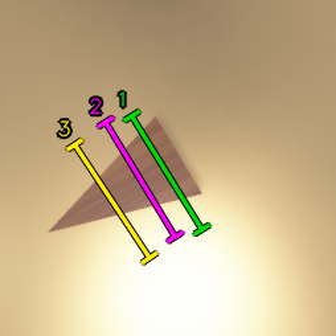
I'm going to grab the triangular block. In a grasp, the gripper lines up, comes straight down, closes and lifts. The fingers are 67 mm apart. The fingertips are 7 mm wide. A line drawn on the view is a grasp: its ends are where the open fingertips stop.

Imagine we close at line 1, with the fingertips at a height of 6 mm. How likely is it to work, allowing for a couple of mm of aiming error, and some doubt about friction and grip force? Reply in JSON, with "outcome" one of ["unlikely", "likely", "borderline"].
{"outcome": "likely"}
